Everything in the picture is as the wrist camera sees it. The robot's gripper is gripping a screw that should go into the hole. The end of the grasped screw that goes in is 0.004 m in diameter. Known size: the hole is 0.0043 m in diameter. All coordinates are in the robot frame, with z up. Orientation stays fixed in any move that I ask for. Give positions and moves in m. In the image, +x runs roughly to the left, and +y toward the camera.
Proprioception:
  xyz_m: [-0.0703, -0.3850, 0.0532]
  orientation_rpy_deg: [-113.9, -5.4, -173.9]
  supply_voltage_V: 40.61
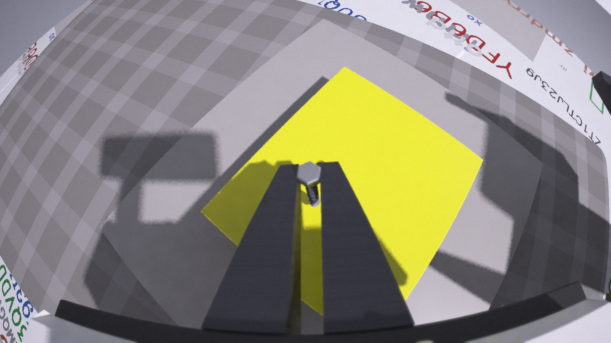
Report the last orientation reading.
[-113.9, -5.4, -173.9]
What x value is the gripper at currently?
-0.0703
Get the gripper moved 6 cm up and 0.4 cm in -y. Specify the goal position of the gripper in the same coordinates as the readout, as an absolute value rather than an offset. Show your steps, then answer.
Now at [-0.0703, -0.3850, 0.0532]
Move by [0.0000, -0.0040, 0.0600]
x: -0.0703 + 0.0000 = -0.0703
y: -0.3850 - 0.0040 = -0.3890
z: 0.0532 + 0.0600 = 0.1132
=> [-0.0703, -0.3890, 0.1132]
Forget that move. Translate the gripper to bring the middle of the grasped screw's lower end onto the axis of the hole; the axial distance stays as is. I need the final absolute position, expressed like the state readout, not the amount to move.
[-0.0717, -0.4021, 0.0532]
